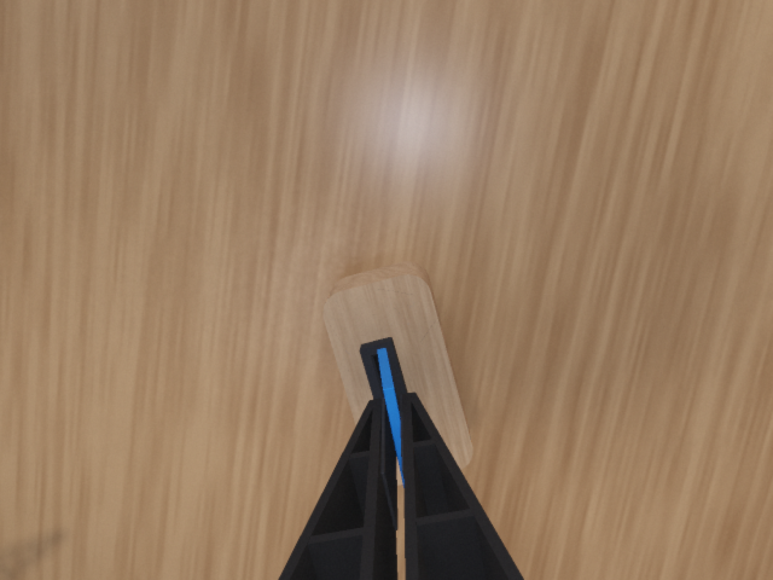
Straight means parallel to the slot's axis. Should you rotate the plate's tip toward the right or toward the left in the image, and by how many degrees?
Toward the right, 4°
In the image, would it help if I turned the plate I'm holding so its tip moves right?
Yes
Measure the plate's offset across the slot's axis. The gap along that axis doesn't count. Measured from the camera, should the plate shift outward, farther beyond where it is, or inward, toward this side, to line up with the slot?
Outward
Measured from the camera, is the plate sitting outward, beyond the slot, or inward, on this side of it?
Inward
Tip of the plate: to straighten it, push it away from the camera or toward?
Toward
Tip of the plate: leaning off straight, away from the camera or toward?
Away
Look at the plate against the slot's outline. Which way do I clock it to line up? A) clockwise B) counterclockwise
B
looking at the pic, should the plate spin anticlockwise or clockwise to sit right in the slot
anticlockwise
